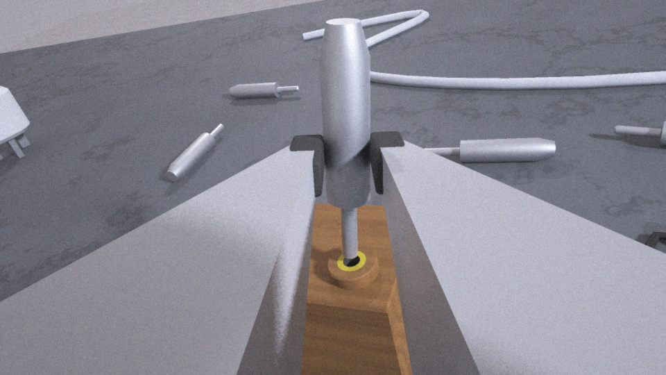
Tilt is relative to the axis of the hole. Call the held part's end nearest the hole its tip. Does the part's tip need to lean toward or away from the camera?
It needs to lean away from the camera.
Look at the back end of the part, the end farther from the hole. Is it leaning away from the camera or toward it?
Away
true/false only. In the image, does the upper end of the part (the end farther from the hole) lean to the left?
false
